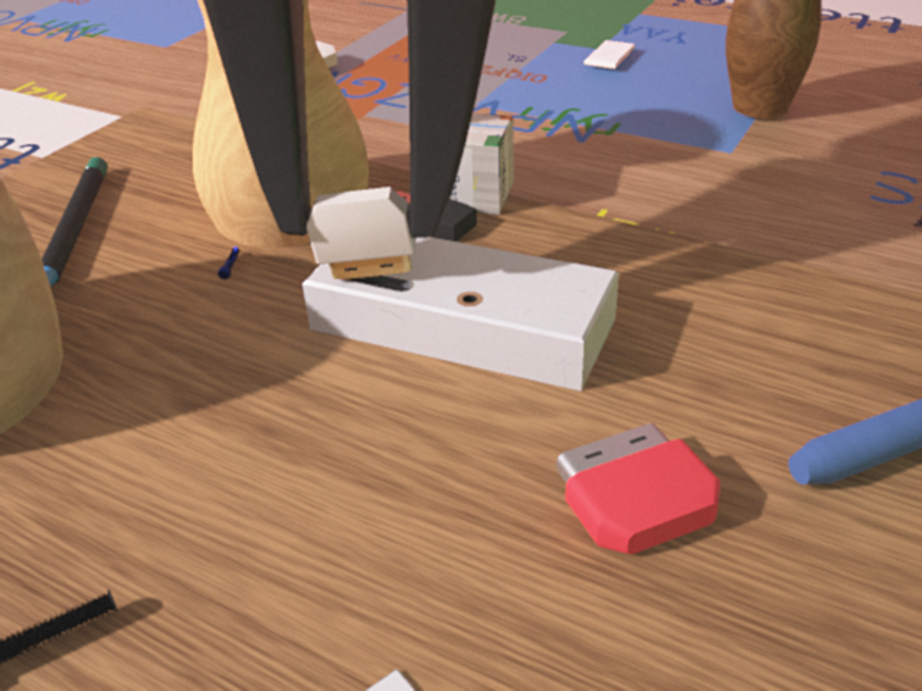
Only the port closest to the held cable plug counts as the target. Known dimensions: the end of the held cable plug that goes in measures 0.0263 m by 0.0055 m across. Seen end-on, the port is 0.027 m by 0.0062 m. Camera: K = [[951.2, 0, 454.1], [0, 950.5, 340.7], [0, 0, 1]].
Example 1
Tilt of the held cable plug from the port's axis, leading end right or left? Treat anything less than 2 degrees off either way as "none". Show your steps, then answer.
Leading end at (372, 271)
20 mm back along its center line: (358, 219)
If it were straight, that would be at (366, 217)
The difference has a component of 7.8 px left
At about 3.26 px/mm, that's 7.8 / 3.26 = 2.4 mm
Its tail end leans asin(2.4 / 20) = 7° that way, so its leading end points right
So: right
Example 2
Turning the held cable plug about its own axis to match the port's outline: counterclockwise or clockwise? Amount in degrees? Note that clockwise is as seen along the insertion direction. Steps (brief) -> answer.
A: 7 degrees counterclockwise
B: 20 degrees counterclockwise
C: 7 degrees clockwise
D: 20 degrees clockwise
Across its leading end, its midline runs from (333, 275) to (411, 267)
Matched to the port, that would run from (337, 267) to (408, 275)
So it's rolled about 20° counterclockwise
So: D
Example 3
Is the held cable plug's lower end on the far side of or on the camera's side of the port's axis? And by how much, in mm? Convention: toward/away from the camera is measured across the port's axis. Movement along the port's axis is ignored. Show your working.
Leading end at (372, 271), port at (373, 279)
Gap along the axis ≈ 3.1 mm
Pushed straight in, it lands at (373, 279)
Its miss has a component of 0.4 px towards the camera
Scale that way ≈ 1.7 px/mm
Offset = 0.4 / 1.7 = 0.2 mm
So: 0.2 mm to the camera's side
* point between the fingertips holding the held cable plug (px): (360, 232)
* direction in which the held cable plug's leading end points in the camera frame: [0.16, 0.77, 0.62]
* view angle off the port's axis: 57 degrees
